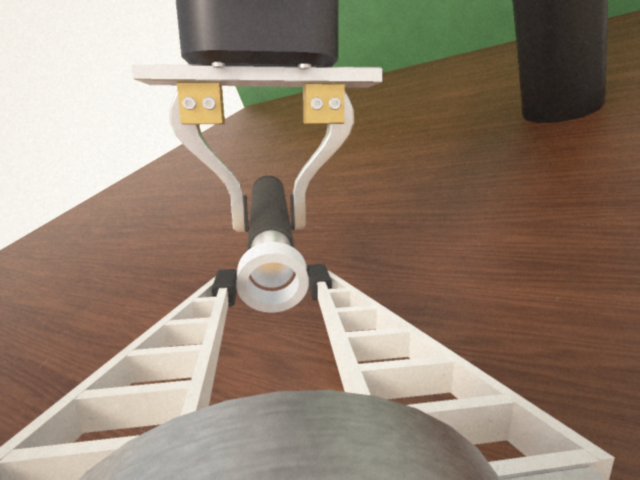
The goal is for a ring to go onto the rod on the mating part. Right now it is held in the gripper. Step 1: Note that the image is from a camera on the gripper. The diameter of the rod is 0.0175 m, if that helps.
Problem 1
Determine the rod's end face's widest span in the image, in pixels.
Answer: 44
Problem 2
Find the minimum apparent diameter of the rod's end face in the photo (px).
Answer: 39
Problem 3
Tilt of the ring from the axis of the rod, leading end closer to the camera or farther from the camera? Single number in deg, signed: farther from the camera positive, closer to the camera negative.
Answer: -6
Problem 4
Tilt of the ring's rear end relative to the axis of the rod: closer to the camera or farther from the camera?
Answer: Farther
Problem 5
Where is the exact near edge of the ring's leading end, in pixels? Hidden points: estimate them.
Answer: x=271, y=241
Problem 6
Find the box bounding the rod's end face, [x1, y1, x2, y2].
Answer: [249, 248, 293, 287]
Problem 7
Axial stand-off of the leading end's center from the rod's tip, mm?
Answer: 6.2 mm
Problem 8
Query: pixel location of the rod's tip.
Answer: x=272, y=268
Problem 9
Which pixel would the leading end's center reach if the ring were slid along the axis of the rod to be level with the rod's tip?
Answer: x=272, y=264
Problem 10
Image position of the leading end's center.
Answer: x=272, y=271
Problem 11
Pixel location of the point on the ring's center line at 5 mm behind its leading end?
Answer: x=272, y=278
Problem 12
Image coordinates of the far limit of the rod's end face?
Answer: x=272, y=287
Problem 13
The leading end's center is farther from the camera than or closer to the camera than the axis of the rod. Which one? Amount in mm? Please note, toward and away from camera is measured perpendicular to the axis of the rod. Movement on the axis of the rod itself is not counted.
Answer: 1.7 mm closer
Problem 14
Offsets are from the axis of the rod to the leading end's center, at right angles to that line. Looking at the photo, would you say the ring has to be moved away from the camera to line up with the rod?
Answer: Yes
